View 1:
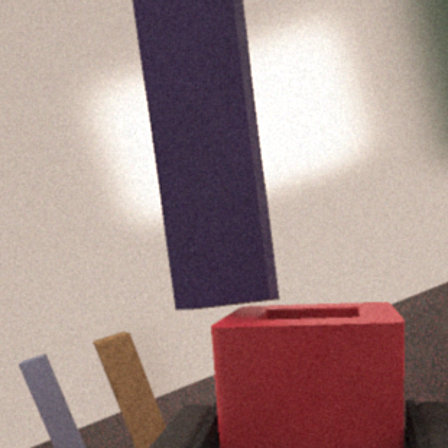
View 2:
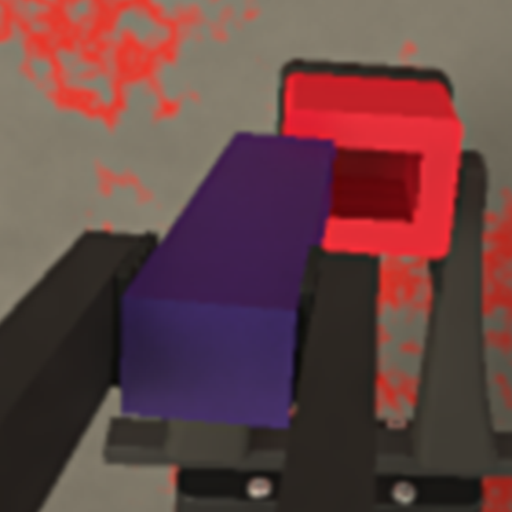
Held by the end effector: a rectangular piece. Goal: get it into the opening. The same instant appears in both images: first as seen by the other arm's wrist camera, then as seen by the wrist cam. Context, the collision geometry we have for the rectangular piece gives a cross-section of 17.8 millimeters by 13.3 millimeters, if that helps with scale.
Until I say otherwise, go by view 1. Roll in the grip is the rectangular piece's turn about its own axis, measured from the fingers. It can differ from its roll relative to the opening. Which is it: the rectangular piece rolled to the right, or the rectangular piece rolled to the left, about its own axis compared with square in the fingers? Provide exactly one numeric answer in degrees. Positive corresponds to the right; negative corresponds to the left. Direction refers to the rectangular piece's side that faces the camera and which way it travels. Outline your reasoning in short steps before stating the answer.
Across its tip, its midline runs from (187, 309) to (275, 299)
Square in the fingers, that would run from (187, 309) to (275, 299)
So it's rolled about 0°
Final answer: 0

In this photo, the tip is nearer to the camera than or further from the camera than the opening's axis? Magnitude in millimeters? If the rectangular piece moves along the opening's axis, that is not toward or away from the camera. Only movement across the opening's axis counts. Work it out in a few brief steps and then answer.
View 1: tip at (230, 304), opening at (310, 312)
View 2: tip at (283, 171), opening at (369, 185)
Let g be the gap along the axis, d the offset away from view 1's camera, and s the offset to the right in view 1
s ≈ -15.3 mm
In view 1 it looks 2.2 mm out along the axis: 0.99 g + 0.14 d + 0.01 s = 2.2
In view 2 it looks -5.1 mm out along the axis: 0.38 g - 0.92 d + 0.07 s = -5.1
Solving: g = 1.7 mm, d = 5.1 mm
Final answer: 5.1 mm further

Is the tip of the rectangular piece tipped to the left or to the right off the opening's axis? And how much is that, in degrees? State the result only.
4 degrees right

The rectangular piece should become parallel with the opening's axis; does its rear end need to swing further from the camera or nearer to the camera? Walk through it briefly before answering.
If it were straight, the rectangular piece would be seen about 83° from end-on
It's seen about 91° from end-on
Its rear end leans 91 - 83 = 8° further from the camera, so its tip points nearer to the camera
Final answer: nearer

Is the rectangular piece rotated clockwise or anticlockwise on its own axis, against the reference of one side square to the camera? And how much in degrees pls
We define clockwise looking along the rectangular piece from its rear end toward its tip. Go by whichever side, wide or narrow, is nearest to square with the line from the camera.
13 degrees clockwise

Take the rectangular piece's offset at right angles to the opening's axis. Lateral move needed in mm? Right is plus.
15.3 mm

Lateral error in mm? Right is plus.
-15.3 mm
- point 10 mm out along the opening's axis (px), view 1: (308, 259)
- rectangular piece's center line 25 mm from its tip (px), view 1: (214, 175)
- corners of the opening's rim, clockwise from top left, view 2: (321, 147), (422, 153), (414, 223), (316, 217)
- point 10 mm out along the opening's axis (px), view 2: (372, 207)
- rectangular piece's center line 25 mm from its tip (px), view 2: (268, 209)
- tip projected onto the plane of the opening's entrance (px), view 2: (283, 167)
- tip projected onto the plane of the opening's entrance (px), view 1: (231, 313)
